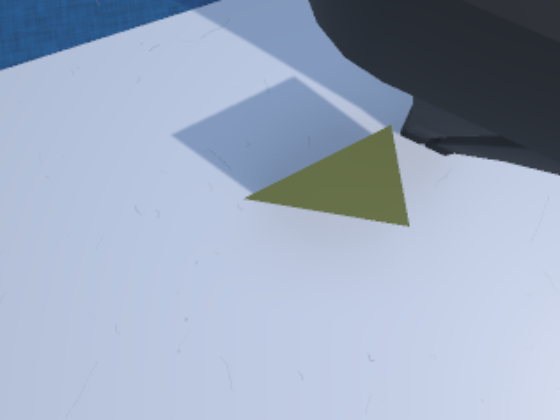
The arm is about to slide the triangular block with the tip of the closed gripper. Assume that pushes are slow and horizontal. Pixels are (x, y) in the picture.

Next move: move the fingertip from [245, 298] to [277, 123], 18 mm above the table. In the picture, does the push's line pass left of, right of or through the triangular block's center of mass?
Left of it

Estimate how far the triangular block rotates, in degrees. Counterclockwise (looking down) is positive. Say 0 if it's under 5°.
-59
